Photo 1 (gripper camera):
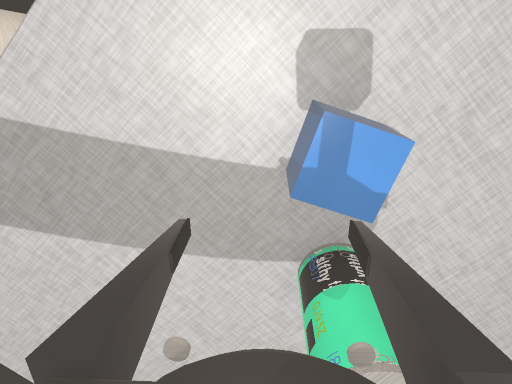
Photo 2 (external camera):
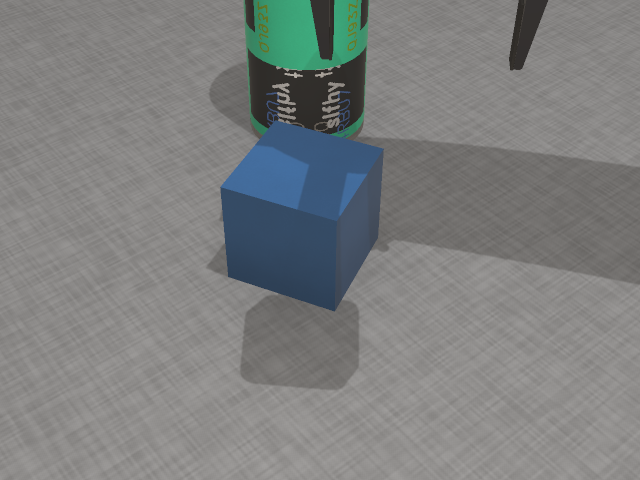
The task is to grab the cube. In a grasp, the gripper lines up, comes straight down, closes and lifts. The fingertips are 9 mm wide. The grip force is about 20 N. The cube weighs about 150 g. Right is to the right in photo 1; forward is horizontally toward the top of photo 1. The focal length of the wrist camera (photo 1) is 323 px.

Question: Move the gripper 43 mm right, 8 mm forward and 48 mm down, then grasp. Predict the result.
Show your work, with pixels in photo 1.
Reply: Open fingertips: (281, 176) and (407, 177)
Their height above the table: 59 mm
Way in: clear.
Between the pads: nothing. They close 4 mm short of it.
Answer: The fingers miss it, and close on air.

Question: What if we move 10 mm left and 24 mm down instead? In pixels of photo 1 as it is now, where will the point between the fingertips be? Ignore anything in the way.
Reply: (250, 205)

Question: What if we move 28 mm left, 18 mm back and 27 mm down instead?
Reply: (218, 232)
